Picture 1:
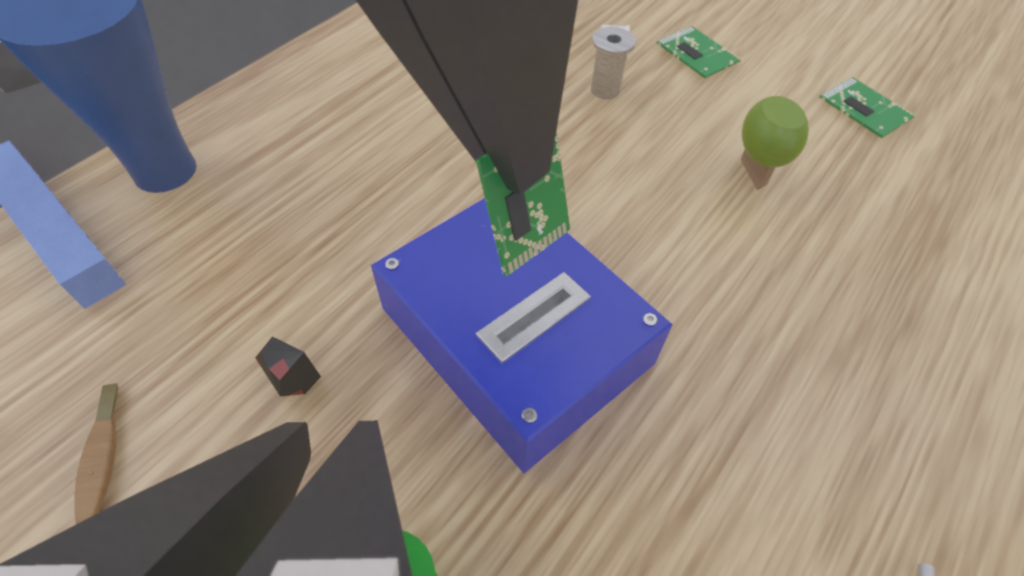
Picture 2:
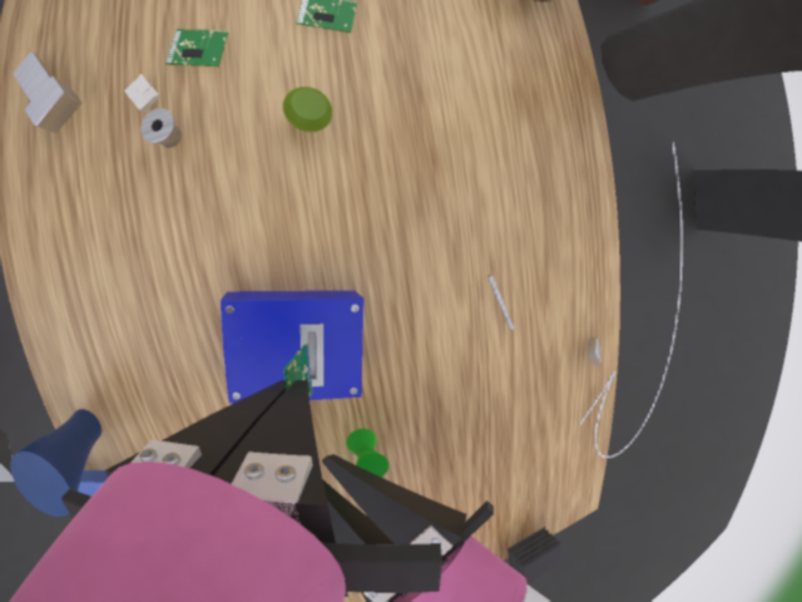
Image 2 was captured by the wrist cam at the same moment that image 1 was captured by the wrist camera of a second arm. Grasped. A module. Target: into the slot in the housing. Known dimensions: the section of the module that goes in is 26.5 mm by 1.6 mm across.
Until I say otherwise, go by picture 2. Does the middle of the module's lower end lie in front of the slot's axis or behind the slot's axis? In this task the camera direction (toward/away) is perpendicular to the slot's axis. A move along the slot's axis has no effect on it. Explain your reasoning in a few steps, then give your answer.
Picture 2: leading end at (308, 368), slot at (312, 356)
Picture 1: leading end at (537, 251), slot at (534, 313)
Let g be the gap along the axis, d the offset away from picture 2's camera, and s the offset to the right in picture 2
s ≈ -3.3 mm
In picture 2 it looks 5.2 mm out along the axis: 0.34 g + 0.94 d + 0.02 s = 5.2
In picture 1 it looks 18.0 mm out along the axis: 0.54 g - 0.71 d - 0.45 s = 18.0
Solving: g = 25.7 mm, d = -3.7 mm
Answer: in front
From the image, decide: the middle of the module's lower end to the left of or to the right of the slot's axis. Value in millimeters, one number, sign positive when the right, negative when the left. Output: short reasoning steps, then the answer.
Leading end at (308, 368), slot at (312, 356)
Gap along the axis ≈ 25.6 mm
Pushed straight in, it lands at (305, 352)
Its miss has a component of 5.7 px to the left
Scale that way ≈ 1.72 px/mm
Offset = 5.7 / 1.72 = 3.3 mm
Answer: -3.3
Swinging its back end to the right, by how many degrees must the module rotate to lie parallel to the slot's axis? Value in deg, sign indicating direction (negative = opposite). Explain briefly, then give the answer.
Leading end at (308, 368)
10 mm back along its center line: (304, 375)
If it were straight, that would be at (310, 375)
The difference has a component of 6.1 px to the left
At about 2.04 px/mm, that's 6.1 / 2.04 = 3.0 mm
Its back end leans asin(3.0 / 10) = 17° that way, so its leading end points to the right
Answer: 17
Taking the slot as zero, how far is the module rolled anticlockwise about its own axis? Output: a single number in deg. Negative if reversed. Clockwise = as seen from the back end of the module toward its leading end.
4
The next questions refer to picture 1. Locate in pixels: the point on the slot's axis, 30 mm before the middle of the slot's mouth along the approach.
(540, 256)
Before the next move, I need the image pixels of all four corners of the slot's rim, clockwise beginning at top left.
(496, 334), (563, 286), (571, 294), (504, 342)
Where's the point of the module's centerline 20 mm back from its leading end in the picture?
(527, 194)
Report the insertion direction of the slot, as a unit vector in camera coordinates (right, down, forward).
[-0.02, 0.57, 0.82]
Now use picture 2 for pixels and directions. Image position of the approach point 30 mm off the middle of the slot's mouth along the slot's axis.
(317, 376)
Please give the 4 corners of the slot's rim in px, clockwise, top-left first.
(308, 332), (315, 332), (316, 379), (309, 379)
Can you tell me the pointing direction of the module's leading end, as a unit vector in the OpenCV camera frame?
[0.00, -0.18, 0.98]
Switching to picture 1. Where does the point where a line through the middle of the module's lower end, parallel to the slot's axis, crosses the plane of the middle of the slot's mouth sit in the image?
(533, 300)
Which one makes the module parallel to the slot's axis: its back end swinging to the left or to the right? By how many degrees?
right, 12°
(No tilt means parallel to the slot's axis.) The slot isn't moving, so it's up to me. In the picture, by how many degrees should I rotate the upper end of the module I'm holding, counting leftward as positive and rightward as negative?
-12°
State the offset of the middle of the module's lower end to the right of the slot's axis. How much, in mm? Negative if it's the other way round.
-0.8
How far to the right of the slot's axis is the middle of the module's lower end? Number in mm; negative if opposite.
-0.8
